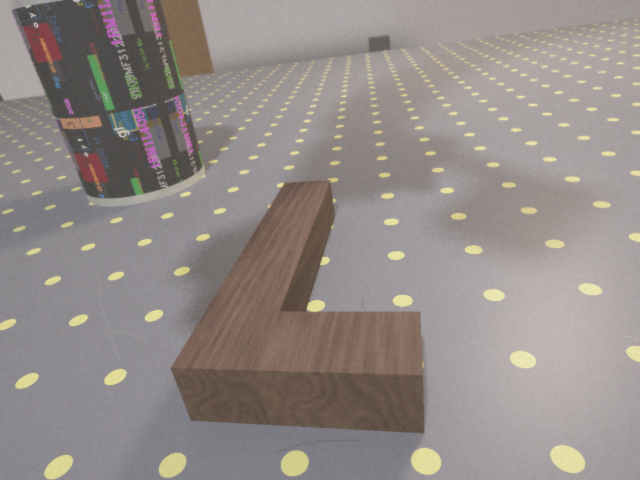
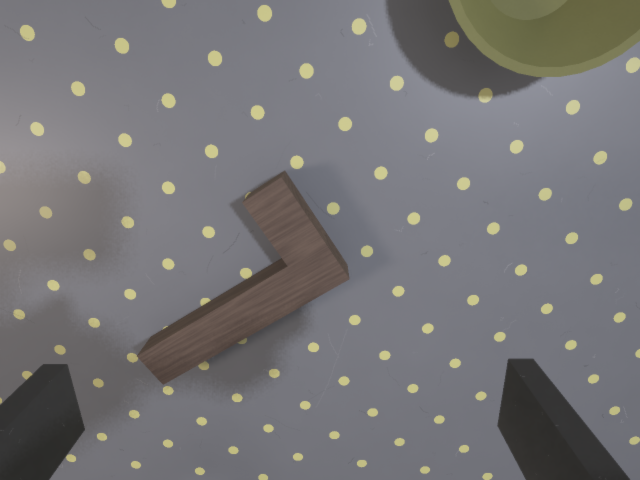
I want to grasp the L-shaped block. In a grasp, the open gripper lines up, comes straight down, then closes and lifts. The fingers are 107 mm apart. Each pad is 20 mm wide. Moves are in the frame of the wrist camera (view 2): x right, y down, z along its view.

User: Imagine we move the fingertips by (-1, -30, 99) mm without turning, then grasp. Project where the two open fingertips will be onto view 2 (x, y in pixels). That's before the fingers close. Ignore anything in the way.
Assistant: (196, 259) and (410, 256)

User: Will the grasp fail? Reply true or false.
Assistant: false
